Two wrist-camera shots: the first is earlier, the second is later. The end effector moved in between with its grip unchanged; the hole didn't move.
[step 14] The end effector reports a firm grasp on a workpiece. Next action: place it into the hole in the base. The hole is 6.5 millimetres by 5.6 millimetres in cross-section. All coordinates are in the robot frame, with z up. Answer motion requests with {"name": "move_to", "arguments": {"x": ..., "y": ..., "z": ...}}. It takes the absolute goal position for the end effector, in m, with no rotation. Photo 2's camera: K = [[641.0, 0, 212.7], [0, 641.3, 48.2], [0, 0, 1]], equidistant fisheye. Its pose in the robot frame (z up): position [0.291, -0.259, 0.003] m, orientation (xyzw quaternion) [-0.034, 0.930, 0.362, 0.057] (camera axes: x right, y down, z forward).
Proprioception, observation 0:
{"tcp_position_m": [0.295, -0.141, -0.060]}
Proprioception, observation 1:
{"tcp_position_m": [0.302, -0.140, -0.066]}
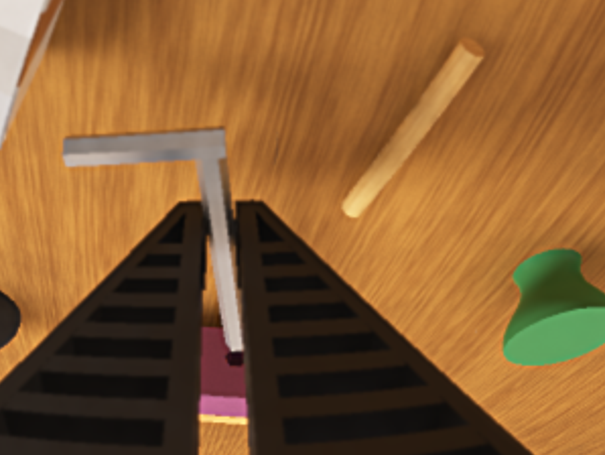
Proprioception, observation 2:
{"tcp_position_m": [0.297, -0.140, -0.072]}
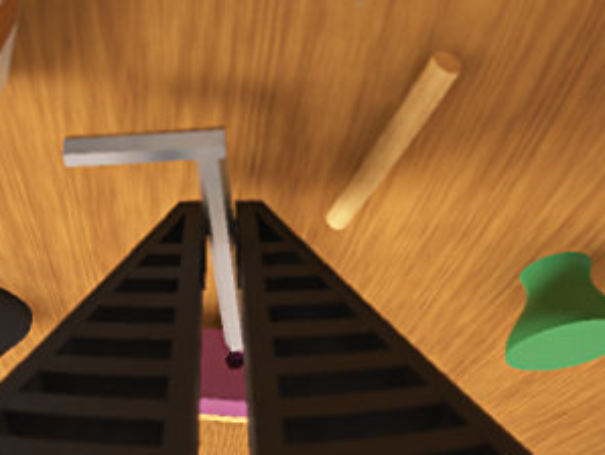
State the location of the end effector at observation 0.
[0.295, -0.141, -0.060]
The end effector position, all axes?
[0.297, -0.140, -0.072]
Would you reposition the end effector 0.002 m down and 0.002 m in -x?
{"name": "move_to", "arguments": {"x": 0.295, "y": -0.140, "z": -0.074}}
